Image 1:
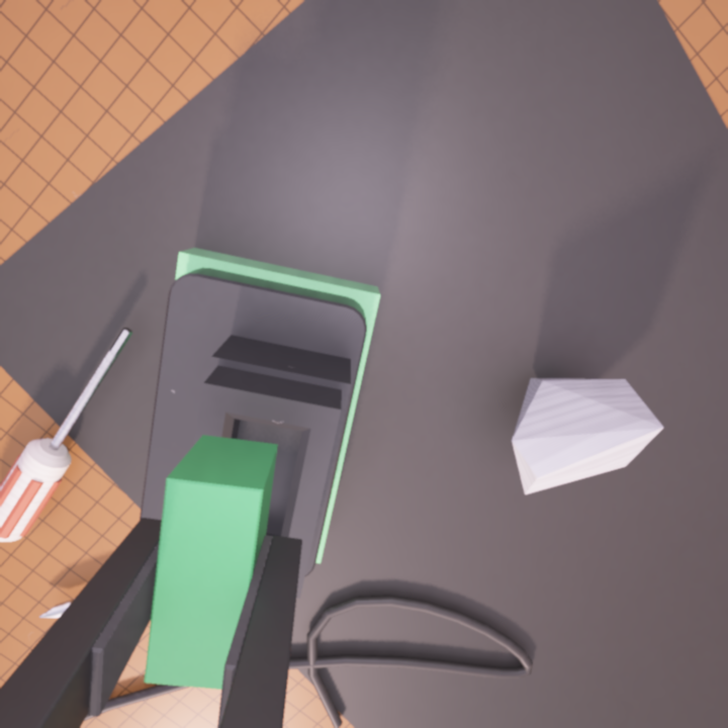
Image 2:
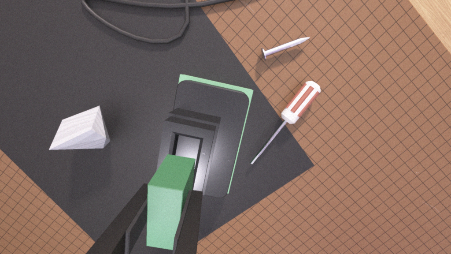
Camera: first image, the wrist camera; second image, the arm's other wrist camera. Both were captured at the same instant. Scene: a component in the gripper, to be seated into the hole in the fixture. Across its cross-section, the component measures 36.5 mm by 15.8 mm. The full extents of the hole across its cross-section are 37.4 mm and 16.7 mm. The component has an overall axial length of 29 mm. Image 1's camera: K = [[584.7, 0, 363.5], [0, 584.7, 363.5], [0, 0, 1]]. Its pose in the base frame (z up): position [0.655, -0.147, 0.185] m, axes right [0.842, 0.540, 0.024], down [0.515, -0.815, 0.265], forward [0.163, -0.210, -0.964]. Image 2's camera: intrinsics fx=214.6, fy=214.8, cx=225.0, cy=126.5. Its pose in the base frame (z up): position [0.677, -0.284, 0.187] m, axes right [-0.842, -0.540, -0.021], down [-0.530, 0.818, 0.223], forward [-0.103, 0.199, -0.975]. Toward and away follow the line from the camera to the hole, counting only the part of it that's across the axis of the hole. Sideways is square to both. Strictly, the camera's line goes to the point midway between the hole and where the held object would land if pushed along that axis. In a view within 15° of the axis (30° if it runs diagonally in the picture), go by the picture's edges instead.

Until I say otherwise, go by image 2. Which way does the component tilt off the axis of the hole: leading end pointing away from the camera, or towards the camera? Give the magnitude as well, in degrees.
7.8° towards
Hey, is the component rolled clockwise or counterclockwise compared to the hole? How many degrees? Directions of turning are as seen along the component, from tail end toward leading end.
3.4° counterclockwise
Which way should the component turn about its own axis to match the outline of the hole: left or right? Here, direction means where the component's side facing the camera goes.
right
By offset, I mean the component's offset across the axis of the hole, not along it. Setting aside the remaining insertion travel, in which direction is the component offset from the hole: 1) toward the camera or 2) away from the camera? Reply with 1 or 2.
2
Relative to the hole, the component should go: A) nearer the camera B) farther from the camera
A
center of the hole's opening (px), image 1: [254, 496]
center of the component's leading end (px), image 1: [230, 520]
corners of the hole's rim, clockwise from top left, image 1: [232, 421], [301, 434], [274, 566], [210, 555]
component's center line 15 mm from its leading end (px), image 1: [217, 551]
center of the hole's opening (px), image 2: [182, 164]
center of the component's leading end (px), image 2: [179, 183]
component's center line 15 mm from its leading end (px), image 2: [172, 200]
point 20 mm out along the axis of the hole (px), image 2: [175, 177]
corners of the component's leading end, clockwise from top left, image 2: [167, 153], [195, 158], [189, 209], [164, 205]
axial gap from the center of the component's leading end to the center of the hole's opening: 18.6 mm
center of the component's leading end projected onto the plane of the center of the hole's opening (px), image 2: [185, 170]
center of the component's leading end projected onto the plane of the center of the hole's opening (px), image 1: [245, 481]
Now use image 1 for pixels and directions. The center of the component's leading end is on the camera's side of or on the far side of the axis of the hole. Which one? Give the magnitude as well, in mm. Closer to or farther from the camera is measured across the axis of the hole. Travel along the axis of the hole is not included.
3.3 mm to the camera's side
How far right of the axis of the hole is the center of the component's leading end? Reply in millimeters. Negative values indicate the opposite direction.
-3.4
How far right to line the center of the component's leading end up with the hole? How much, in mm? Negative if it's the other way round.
3.4
